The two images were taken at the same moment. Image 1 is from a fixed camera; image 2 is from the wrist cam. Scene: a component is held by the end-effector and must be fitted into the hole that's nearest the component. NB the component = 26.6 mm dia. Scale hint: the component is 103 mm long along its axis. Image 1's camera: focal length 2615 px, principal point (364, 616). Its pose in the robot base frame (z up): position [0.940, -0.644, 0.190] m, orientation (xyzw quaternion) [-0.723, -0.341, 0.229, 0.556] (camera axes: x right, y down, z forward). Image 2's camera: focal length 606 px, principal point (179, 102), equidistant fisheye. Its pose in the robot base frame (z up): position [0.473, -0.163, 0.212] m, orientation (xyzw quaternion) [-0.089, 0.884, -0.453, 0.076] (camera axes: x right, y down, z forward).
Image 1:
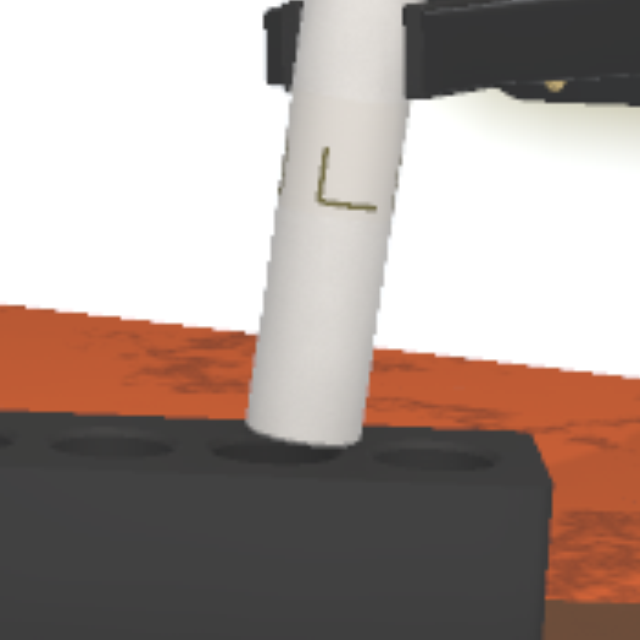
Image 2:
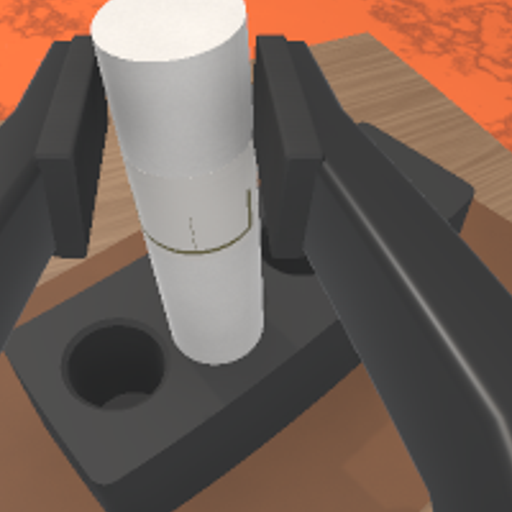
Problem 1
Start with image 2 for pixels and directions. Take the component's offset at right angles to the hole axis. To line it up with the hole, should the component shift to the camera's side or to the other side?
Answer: the other side

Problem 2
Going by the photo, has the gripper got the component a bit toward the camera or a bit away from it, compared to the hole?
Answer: A bit toward the camera, 11.1 mm.

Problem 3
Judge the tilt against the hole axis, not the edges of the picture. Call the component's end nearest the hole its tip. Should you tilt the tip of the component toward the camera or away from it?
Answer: toward

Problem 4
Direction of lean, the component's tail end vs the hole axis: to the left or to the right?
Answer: Left

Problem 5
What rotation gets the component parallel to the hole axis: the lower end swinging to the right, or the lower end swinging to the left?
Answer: Left
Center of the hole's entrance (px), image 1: (273, 448)
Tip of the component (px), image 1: (302, 434)
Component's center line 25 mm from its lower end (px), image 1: (318, 326)
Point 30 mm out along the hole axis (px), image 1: (278, 317)
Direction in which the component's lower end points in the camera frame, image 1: [-0.15, 0.95, 0.26]
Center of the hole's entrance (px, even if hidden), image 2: (215, 298)
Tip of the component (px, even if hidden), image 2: (217, 325)
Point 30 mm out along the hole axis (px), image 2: (214, 232)
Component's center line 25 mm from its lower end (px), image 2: (209, 278)
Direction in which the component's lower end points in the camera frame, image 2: [0.13, 0.77, 0.63]
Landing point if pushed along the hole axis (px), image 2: (217, 328)
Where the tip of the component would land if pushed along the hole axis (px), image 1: (302, 441)
